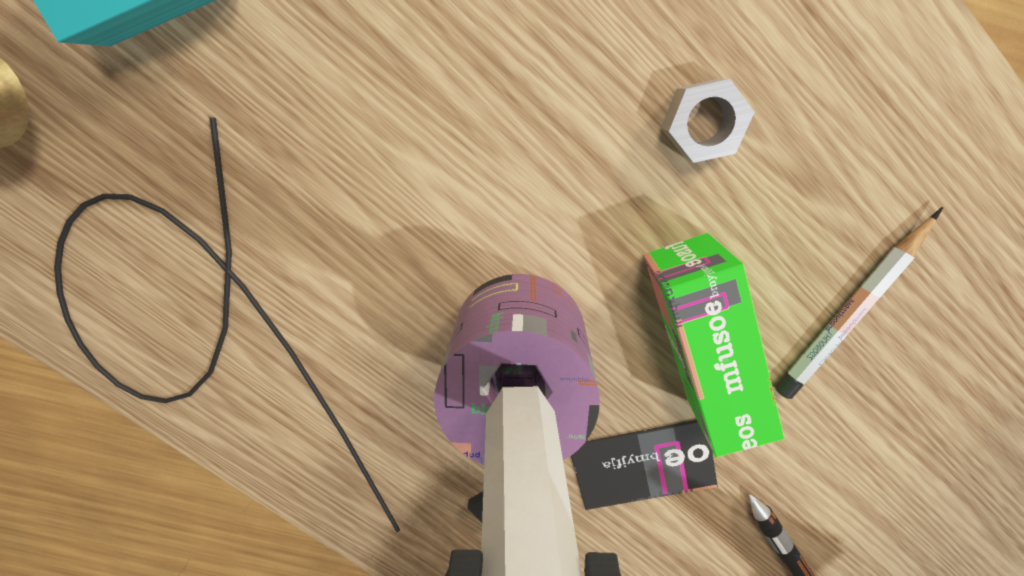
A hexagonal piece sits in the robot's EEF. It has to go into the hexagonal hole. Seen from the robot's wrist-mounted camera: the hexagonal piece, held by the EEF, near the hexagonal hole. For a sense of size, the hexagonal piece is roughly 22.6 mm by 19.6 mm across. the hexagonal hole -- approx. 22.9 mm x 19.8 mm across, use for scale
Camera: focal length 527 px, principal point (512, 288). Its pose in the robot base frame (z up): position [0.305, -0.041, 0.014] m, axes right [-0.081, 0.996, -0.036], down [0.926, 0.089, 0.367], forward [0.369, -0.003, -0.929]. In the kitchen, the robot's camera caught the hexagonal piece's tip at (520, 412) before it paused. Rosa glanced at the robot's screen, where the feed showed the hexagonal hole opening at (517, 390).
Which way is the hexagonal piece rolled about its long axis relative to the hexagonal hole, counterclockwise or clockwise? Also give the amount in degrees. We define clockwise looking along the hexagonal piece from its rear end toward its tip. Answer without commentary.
counterclockwise, 3 degrees

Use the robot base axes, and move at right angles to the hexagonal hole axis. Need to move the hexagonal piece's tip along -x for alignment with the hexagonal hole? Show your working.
Move right ≈ -1.4 mm, along [-0.05, 1.00, 0.00]
Move to the far side ≈ -2.6 mm, along [1.00, 0.05, 0.00]
x: -1.4 × -0.05 + -2.6 × 1.0 = -2.5 mm
Answer: yes

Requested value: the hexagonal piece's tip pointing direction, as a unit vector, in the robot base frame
[-0.01, -0.06, -1.00]

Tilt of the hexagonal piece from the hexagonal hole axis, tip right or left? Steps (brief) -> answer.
Tip at (520, 412)
50 mm back along its center line: (528, 535)
If it were straight, that would be at (516, 533)
The difference has a component of 12.5 px right
At about 4.13 px/mm, that's 12.5 / 4.13 = 3.0 mm
Its rear end leans asin(3.0 / 50) = 3° that way, so its tip points left
Answer: left

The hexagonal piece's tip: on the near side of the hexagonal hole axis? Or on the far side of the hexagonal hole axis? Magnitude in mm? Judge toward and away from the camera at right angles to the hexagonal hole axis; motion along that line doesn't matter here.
far side, 2.6 mm

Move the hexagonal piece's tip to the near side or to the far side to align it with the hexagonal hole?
near side

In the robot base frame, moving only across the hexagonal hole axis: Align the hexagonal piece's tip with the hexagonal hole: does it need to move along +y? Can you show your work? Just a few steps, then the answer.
Move right ≈ -1.4 mm, along [-0.05, 1.00, 0.00]
Move to the far side ≈ -2.6 mm, along [1.00, 0.05, 0.00]
y: -1.4 × 1.0 + -2.6 × 0.05 = -1.5 mm
Answer: no

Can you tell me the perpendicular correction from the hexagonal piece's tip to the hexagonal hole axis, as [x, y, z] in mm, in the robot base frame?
[-2.5, -1.5, 0.0]

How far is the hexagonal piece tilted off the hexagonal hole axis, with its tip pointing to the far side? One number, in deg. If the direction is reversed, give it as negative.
-1

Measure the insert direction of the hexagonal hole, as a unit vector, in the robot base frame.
[0.00, 0.00, -1.00]

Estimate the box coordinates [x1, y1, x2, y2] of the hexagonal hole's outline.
[486, 364, 548, 415]

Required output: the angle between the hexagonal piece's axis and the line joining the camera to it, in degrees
36 degrees

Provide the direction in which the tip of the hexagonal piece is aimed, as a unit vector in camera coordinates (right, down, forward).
[-0.02, -0.38, 0.93]

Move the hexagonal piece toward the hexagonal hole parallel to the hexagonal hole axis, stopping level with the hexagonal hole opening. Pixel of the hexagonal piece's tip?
(521, 397)
